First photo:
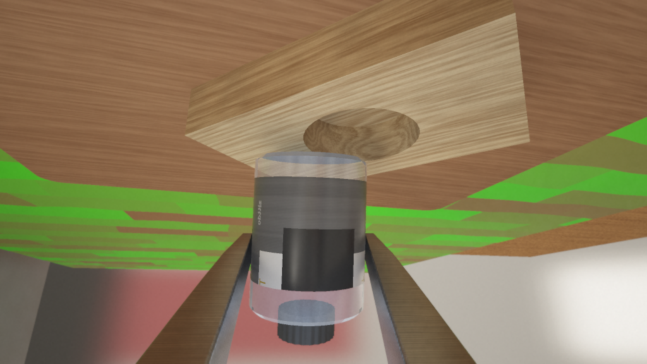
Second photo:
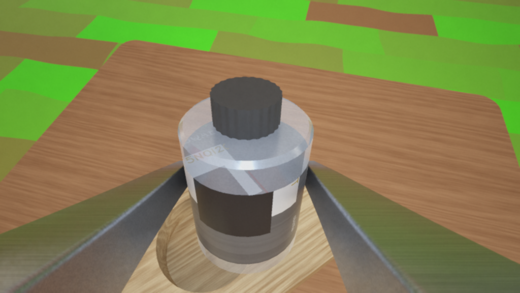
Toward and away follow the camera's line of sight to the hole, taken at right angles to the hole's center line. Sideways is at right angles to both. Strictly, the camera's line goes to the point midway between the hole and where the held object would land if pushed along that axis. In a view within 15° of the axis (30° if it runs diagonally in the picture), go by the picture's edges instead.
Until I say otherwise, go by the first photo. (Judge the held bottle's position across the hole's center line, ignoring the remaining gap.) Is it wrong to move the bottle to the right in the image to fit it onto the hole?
No
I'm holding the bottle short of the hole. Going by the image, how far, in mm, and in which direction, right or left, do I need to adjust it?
23.5 mm, right
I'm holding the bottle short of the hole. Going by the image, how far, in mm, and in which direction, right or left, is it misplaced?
23.5 mm, left
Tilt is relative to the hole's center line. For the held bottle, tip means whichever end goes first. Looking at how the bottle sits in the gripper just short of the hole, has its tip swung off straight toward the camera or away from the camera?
Its tip has swung 17° toward the camera.
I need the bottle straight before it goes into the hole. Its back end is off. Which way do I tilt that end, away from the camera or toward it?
Toward the camera.
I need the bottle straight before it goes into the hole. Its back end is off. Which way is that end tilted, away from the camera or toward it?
Away from the camera.
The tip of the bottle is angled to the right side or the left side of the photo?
It is angled to the right side.
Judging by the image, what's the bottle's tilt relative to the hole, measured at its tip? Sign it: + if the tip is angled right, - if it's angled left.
3°
